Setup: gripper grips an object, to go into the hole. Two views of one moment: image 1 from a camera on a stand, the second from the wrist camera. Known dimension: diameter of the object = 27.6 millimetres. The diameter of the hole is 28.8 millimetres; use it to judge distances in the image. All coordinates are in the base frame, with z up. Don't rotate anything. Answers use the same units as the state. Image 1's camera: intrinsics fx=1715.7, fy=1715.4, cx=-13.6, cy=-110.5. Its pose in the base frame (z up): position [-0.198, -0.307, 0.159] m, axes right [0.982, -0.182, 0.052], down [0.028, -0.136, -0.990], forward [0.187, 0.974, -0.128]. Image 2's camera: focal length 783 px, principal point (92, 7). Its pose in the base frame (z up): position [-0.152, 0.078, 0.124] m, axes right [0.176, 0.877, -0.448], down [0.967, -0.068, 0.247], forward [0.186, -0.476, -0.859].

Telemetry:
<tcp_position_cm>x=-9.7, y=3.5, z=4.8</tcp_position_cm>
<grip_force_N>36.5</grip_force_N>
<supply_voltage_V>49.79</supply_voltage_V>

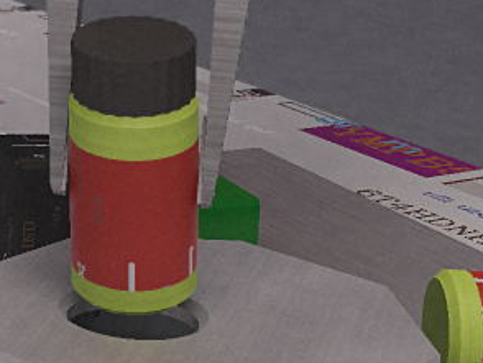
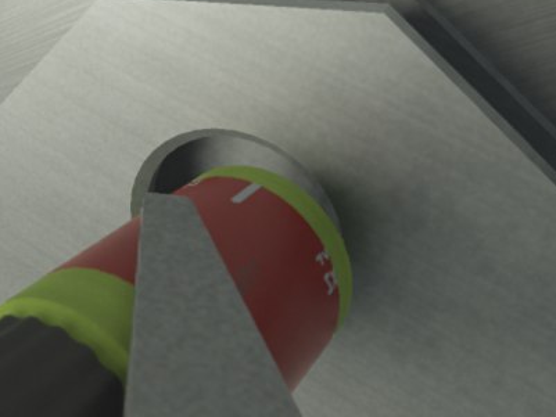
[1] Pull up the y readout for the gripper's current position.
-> 3.5
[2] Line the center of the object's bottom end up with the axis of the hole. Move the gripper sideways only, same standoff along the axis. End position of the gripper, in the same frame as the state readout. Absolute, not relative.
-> x=-9.9, y=3.0, z=4.8
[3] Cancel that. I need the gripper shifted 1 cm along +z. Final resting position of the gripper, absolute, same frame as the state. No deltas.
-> x=-9.7, y=3.5, z=5.8
